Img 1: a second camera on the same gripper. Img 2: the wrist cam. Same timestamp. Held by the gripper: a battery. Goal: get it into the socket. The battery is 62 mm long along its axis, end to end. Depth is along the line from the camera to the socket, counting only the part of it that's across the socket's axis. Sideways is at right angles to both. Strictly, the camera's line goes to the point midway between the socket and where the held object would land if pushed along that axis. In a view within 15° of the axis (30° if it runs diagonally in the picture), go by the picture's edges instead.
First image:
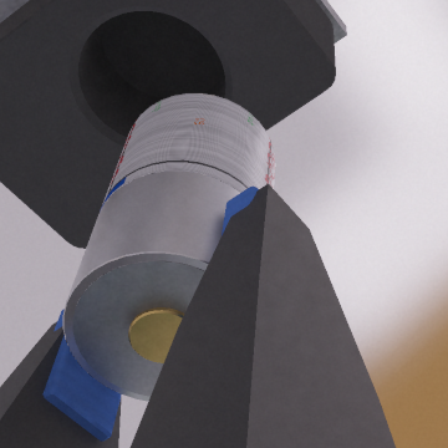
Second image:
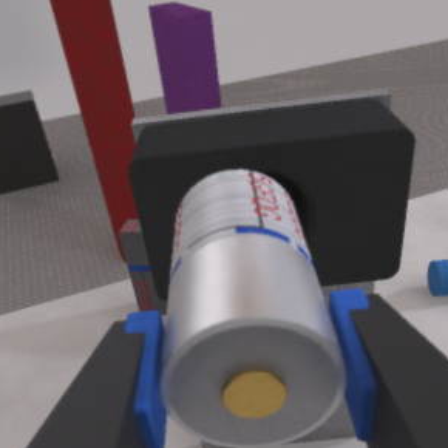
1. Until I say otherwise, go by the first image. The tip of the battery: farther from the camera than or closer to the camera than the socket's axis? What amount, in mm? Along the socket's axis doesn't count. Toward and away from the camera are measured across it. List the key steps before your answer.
The first image: tip at (201, 160), socket at (151, 83)
The second image: tip at (236, 227), socket at (257, 224)
Let g be the gap along the axis, d the offset away from the first image's camera, and s the offset to the right in the first image
s ≈ 15.4 mm
In the first image it looks 12.0 mm out along the axis: 0.43 g + 0.9 d - 0.07 s = 12.0
In the second image it looks -0.3 mm out along the axis: 0.47 g - 0.43 d - 0.77 s = -0.3
Solving: g = 26.4 mm, d = 1.9 mm
=> Farther, 1.9 mm
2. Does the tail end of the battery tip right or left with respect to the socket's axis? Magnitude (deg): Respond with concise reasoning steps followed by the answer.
Tip at (201, 160)
50 mm back along its center line: (172, 294)
If it were straight, that would be at (172, 294)
The difference has a component of 0.0 px right
At about 5.75 px/mm, that's 0.0 / 5.75 = 0.0 mm
Its tail end leans asin(0.0 / 50) = 0° that way
=> 0°
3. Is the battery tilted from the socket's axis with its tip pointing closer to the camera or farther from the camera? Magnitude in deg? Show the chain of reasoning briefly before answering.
Tip at (201, 160)
50 mm back along its center line: (172, 294)
If it were straight, that would be at (172, 294)
The difference has a component of 0.0 px closer to the camera
At about 4.47 px/mm, that's 0.0 / 4.47 = 0.0 mm
Its tail end leans asin(0.0 / 50) = 0° that way
=> 0°
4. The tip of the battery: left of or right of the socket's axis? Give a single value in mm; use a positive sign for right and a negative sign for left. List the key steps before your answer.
Tip at (201, 160), socket at (151, 83)
Gap along the axis ≈ 26.3 mm
Pushed straight in, it lands at (212, 109)
Its miss has a component of 65.1 px right
Scale that way ≈ 4.22 px/mm
Offset = 65.1 / 4.22 = 15.4 mm
=> 15.4
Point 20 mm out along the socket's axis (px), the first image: (138, 119)
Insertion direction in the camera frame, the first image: [-0.09, -0.55, 0.83]
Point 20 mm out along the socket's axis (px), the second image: (263, 255)
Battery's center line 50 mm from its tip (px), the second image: (249, 349)
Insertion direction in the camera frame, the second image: [-0.04, -0.60, 0.80]
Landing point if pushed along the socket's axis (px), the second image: (232, 187)
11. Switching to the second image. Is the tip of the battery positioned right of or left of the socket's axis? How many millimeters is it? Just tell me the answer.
Left, 6.5 mm
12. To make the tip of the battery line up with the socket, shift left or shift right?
Right
